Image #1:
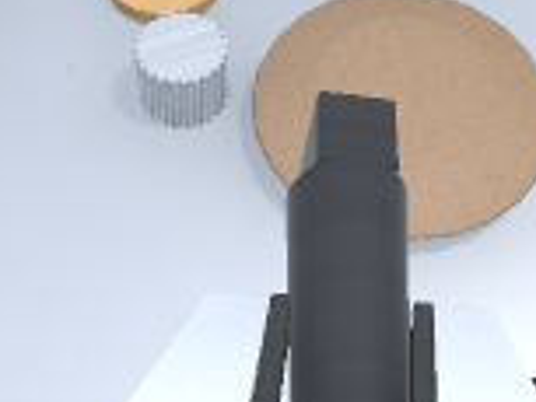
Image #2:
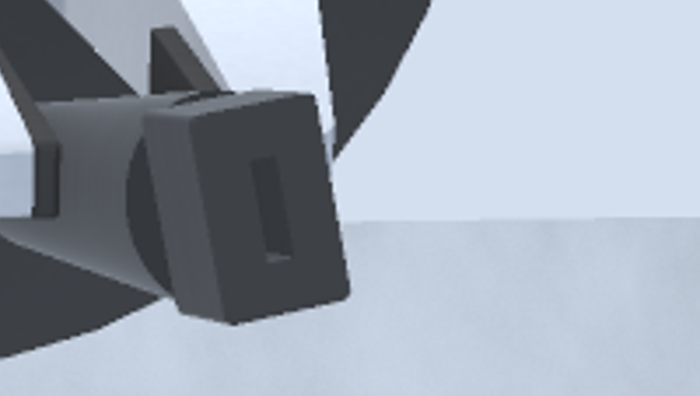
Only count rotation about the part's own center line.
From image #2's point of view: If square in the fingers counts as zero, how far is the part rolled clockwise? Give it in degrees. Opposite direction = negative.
-9
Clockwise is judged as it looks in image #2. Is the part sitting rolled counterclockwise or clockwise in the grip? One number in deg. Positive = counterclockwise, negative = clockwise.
9
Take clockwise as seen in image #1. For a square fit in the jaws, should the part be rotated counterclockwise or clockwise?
counterclockwise
